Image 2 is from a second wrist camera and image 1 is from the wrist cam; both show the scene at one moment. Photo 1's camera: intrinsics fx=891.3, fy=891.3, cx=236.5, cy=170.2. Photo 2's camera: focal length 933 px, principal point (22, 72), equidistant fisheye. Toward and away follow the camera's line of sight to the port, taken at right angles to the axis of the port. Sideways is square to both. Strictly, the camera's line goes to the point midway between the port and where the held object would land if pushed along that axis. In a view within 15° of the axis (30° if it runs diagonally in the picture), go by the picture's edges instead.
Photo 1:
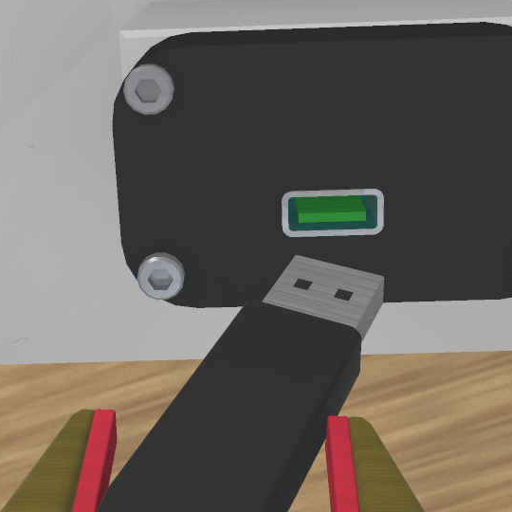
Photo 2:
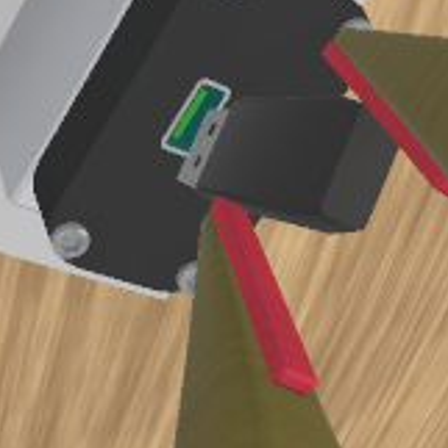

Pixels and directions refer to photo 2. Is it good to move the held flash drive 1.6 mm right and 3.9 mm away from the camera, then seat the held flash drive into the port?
Not yet. Swing the held flash drive's rear end 16° left and 24° away from the camera, pivoting on its tip. Turn it 3° counterclockwise, as seen from its rear end. Then make that move, and push it straight in.
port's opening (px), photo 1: (332, 213)
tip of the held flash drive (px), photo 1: (338, 278)
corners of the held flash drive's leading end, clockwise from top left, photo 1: (295, 253), (385, 275), (383, 304), (295, 281)
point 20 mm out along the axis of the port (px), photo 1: (348, 266)
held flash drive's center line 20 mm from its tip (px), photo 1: (275, 378)
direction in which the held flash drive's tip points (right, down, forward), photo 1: [0.44, -0.46, 0.77]
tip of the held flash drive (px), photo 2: (204, 150)
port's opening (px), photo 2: (195, 118)
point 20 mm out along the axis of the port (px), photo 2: (239, 183)
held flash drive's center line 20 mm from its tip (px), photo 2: (256, 156)
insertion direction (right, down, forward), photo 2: [-0.17, -0.45, 0.88]
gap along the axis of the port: 13.5 mm
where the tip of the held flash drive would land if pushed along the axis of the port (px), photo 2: (176, 107)
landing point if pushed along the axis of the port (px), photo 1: (329, 241)

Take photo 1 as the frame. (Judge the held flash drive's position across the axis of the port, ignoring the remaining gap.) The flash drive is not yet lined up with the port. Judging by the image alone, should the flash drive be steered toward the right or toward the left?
Toward the right

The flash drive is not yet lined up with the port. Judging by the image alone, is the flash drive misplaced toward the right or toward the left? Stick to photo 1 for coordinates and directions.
Toward the left
